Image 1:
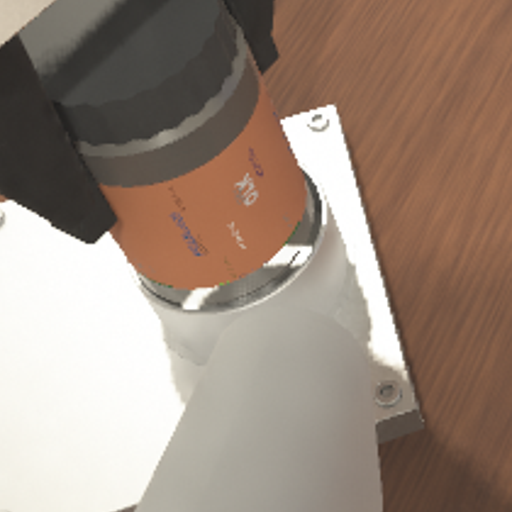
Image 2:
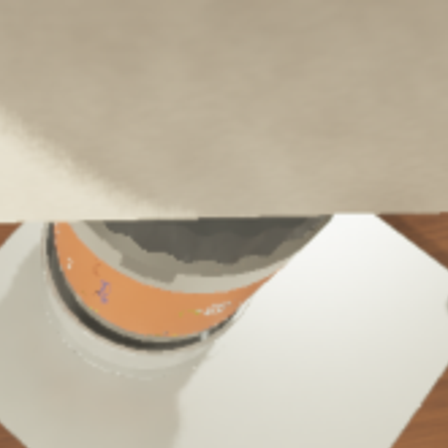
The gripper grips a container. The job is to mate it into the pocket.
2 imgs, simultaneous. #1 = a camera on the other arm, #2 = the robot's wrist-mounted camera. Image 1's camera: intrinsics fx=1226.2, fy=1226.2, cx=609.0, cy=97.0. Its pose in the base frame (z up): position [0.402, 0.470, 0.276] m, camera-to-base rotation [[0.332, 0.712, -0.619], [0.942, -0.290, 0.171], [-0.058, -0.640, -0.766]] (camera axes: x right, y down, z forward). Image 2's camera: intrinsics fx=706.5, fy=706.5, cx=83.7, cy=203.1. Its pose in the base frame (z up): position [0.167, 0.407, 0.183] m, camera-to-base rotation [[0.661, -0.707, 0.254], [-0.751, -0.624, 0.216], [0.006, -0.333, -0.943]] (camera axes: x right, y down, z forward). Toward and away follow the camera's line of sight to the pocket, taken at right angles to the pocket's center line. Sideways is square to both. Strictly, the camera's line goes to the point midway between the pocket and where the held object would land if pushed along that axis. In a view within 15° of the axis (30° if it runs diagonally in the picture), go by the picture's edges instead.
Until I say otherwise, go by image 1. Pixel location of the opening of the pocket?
[227, 226]
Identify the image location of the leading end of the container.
[225, 230]
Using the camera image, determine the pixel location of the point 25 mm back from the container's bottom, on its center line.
[192, 168]
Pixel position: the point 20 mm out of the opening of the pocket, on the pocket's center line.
[201, 177]
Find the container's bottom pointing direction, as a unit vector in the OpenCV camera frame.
[0.06, 0.64, 0.77]
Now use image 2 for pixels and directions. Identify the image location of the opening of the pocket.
[151, 244]
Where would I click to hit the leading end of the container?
[156, 242]
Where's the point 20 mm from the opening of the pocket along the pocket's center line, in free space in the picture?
[161, 215]
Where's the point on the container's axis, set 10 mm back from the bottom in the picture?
[162, 228]
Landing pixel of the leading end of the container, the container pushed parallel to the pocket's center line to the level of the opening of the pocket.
[156, 242]
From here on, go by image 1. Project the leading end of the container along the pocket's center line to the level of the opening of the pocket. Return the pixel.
[225, 230]
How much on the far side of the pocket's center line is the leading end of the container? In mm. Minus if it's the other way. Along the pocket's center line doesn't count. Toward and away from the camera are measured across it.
-1
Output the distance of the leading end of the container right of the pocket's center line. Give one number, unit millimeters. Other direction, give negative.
-1
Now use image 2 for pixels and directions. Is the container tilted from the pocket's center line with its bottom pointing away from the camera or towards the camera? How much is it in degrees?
0 deg
